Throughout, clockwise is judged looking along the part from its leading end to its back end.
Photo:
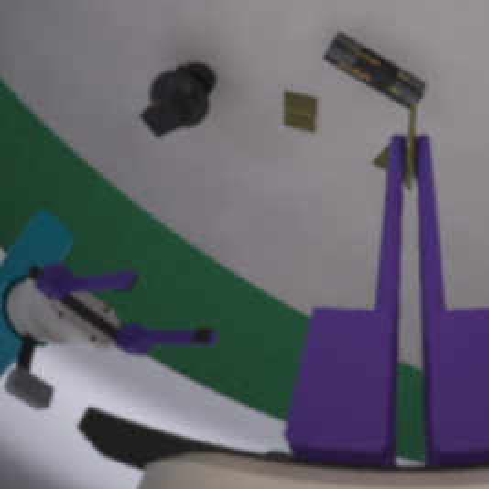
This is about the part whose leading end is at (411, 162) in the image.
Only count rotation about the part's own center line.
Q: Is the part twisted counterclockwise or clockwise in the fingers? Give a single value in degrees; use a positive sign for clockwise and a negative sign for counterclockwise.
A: -4
